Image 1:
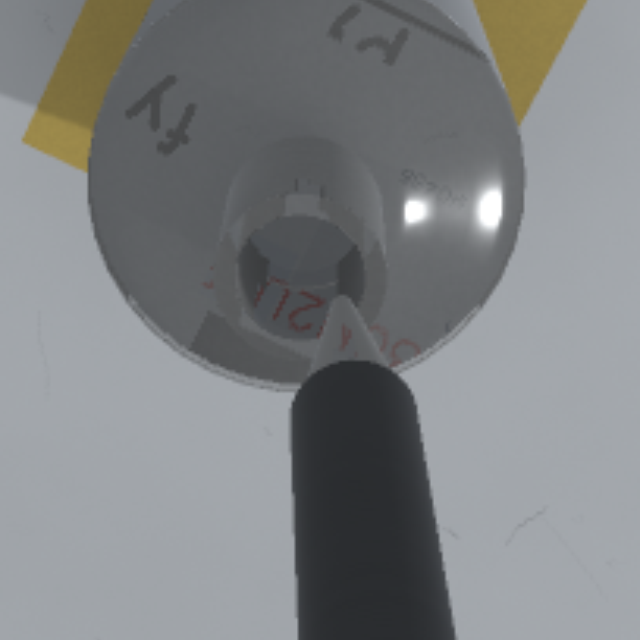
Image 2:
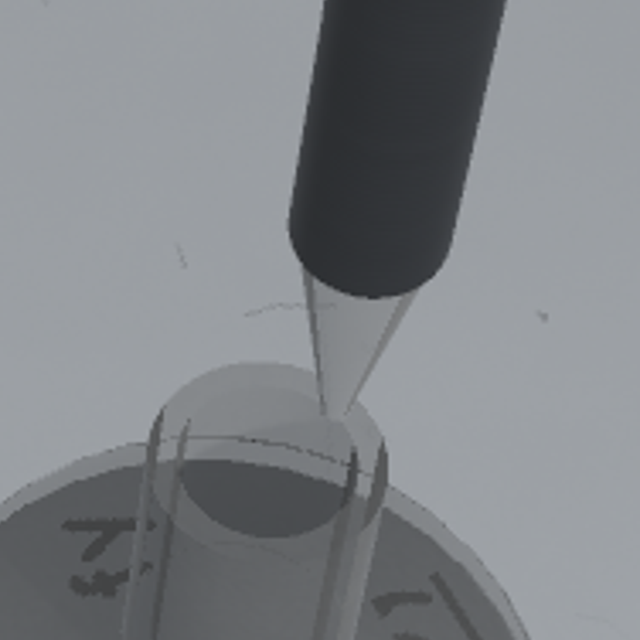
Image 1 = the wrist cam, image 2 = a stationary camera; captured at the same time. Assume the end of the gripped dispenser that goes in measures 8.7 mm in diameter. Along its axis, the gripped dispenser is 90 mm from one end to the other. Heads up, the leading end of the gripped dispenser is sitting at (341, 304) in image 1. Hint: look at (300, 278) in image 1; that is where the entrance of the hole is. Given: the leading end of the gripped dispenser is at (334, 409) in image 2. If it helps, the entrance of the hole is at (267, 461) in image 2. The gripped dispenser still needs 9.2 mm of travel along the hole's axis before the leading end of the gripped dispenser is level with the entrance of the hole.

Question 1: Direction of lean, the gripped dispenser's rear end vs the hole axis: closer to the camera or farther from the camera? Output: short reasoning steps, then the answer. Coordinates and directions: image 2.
If it were straight, the gripped dispenser would be seen about 35° from end-on
It's seen about 29° from end-on
Its rear end leans 35 - 29 = 6° closer to the camera, so its tip points farther from the camera
Answer: Closer

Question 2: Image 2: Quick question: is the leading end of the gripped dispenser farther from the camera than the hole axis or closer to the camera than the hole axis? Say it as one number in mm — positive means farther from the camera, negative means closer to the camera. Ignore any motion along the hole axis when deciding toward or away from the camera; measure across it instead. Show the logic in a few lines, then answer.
Image 2: tip at (334, 409), hole at (267, 461)
Image 1: tip at (341, 304), hole at (300, 278)
Let g be the gap along the axis, d the offset away from image 2's camera, and s the offset to the right in image 2
s ≈ 3.7 mm
In image 2 it looks 4.1 mm out along the axis: 0.56 g + 0.83 d - 0.01 s = 4.1
In image 1 it looks 2.0 mm out along the axis: 0.3 g - 0.83 d - 0.47 s = 2.0
Solving: g = 9.2 mm, d = -1.2 mm
Answer: -1.2

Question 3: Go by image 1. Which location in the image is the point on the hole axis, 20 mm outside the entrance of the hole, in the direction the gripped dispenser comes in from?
(295, 350)

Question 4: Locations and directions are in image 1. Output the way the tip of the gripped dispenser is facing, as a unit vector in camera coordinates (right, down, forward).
[-0.02, -0.39, 0.92]

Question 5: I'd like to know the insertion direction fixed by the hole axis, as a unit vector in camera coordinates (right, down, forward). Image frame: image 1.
[0.02, -0.31, 0.95]

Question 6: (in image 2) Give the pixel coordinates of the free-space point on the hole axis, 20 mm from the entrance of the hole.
(298, 286)

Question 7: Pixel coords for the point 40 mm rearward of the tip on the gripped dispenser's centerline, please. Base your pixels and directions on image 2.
(400, 72)

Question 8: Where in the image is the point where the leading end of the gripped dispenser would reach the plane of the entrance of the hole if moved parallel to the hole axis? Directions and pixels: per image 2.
(319, 486)

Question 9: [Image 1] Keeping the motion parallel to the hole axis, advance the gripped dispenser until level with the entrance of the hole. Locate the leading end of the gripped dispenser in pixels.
(341, 273)

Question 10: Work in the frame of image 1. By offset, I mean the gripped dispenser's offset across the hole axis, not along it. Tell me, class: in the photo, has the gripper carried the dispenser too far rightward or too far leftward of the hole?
It has carried it too far rightward.

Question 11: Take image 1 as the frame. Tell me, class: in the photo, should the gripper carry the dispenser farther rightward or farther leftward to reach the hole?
It should carry it farther leftward.
